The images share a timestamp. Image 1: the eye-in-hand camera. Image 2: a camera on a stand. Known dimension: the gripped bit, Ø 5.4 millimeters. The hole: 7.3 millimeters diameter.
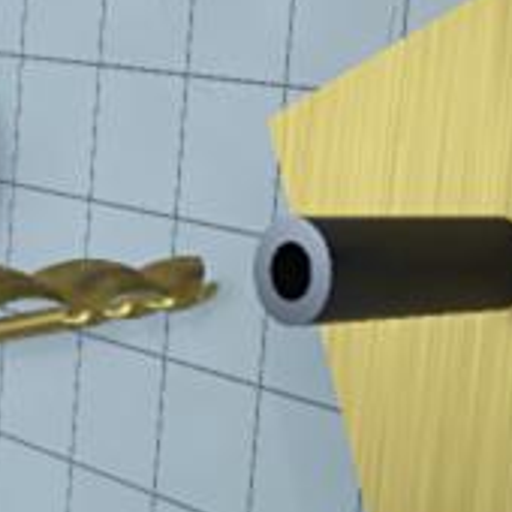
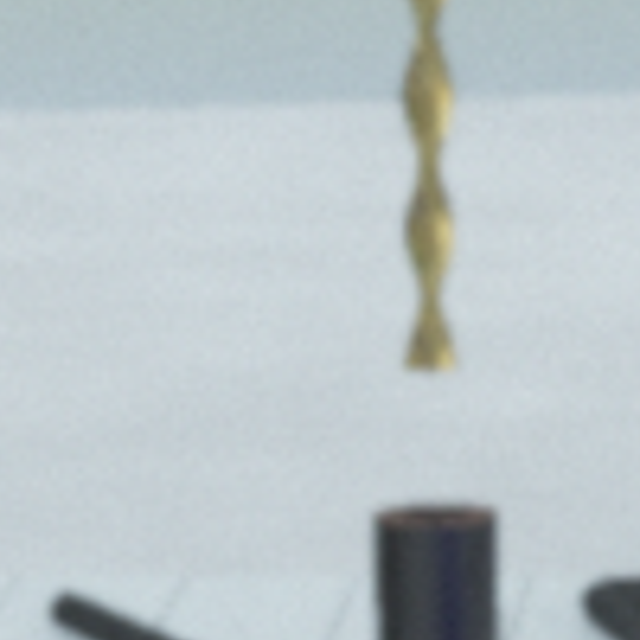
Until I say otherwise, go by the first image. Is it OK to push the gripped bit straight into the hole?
Yes. It's lined up and straight, so slide it straight in.
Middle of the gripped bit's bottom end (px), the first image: (196, 279)
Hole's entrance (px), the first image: (290, 271)
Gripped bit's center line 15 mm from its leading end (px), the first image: (84, 284)
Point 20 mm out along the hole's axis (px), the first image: (156, 276)
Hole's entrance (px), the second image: (435, 513)
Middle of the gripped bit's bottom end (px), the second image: (430, 370)
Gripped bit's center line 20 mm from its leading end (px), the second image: (428, 175)
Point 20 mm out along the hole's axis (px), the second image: (434, 321)
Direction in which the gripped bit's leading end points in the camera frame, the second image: [0.03, 0.96, 0.26]
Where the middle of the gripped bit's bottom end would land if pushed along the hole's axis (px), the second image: (432, 514)
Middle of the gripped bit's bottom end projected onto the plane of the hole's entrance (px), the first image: (294, 275)
